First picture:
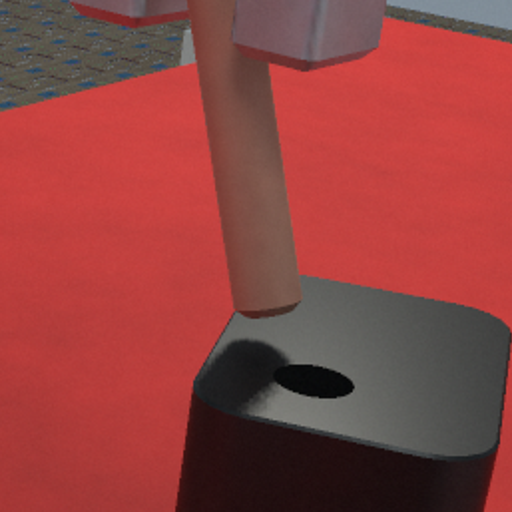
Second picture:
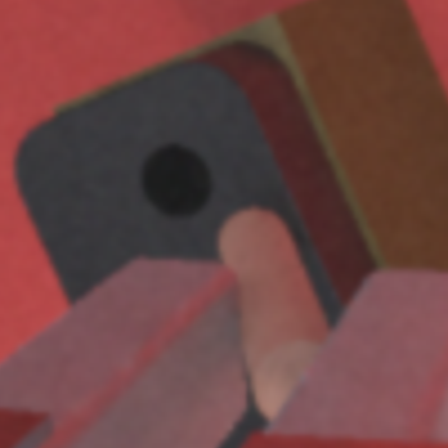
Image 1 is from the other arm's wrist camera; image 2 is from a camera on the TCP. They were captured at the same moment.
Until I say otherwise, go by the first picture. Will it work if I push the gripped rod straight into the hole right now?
Not yet. Tilt the gripped rod's back end 17 degrees right and 10 degrees to the near side, pivoting on its tip. Shift the gripped rod 6.7 mm right and 10.9 mm to the near side. Then slide it straight in.
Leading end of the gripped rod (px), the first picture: (269, 312)
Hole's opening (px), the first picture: (313, 380)
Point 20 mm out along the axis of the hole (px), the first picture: (340, 225)
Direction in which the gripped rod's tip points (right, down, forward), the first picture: [0.17, 0.97, 0.17]
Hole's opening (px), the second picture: (176, 181)
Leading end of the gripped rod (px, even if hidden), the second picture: (254, 240)
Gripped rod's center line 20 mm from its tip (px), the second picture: (268, 286)
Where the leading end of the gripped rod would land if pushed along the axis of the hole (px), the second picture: (261, 233)
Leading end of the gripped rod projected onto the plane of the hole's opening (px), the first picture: (265, 338)
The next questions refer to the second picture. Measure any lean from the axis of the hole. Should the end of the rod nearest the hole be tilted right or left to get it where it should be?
right
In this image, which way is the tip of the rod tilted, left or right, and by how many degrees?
Left, 20 degrees
